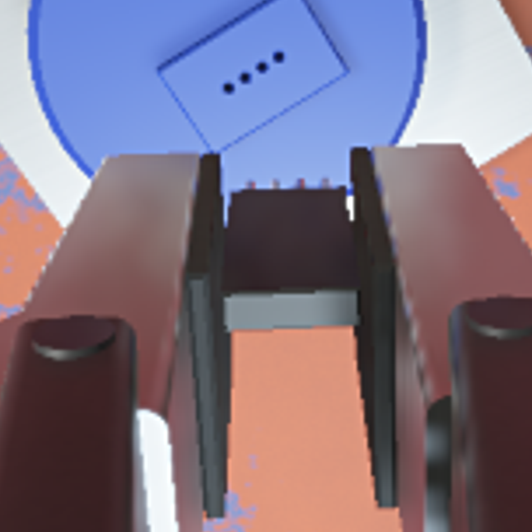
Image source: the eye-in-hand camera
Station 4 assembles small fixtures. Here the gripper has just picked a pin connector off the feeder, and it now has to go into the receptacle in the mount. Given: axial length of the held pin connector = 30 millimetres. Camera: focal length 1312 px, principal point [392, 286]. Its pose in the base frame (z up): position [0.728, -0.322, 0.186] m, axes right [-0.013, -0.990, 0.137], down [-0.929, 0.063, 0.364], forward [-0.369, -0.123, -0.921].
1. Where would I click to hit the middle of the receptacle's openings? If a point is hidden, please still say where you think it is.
[254, 72]

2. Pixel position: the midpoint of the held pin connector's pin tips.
[288, 183]

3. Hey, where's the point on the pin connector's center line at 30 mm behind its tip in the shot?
[291, 308]

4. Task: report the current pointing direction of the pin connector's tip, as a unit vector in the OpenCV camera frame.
[-0.08, -0.41, 0.91]

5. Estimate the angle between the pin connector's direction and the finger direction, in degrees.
0°

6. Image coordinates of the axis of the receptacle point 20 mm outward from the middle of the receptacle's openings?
[261, 110]

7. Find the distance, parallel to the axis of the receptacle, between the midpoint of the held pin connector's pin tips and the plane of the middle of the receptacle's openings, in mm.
Hard to tell when looking along the axis: roughly 29 to 47 mm. A side view would settle it.

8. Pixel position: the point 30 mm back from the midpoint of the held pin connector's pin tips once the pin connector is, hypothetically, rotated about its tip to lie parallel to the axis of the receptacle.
[311, 292]

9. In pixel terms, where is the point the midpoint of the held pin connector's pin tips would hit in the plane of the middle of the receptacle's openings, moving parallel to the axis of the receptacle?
[268, 94]

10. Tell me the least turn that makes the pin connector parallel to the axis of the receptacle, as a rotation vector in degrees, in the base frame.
[3, 3, 0]

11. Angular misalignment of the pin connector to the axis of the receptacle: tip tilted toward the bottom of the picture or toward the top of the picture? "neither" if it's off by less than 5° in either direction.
neither

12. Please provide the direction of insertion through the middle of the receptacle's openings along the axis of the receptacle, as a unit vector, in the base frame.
[0.00, 0.00, -1.00]

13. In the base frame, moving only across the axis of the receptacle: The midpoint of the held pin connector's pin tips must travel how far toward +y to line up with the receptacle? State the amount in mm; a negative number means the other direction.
2

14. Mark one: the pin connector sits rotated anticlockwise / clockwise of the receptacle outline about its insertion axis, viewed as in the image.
clockwise

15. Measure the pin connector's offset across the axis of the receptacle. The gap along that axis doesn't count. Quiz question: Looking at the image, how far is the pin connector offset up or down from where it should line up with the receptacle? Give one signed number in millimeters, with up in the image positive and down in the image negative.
-3 mm

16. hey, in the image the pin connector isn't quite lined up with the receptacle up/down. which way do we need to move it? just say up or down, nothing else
up

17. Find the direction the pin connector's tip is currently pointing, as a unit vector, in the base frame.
[0.04, -0.06, -1.00]
